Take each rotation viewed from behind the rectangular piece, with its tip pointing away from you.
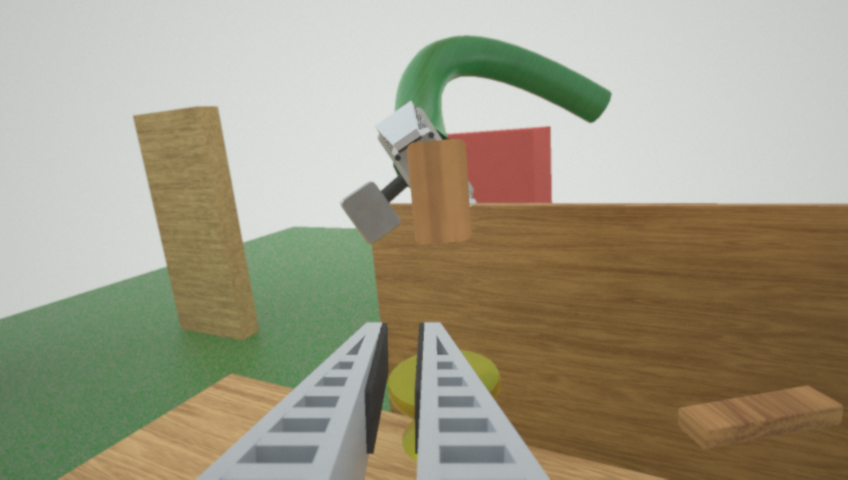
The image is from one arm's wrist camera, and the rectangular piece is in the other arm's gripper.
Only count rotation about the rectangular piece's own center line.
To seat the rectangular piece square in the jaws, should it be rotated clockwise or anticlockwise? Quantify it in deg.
29° clockwise

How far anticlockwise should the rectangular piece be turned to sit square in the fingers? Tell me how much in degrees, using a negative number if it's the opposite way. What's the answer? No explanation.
-29
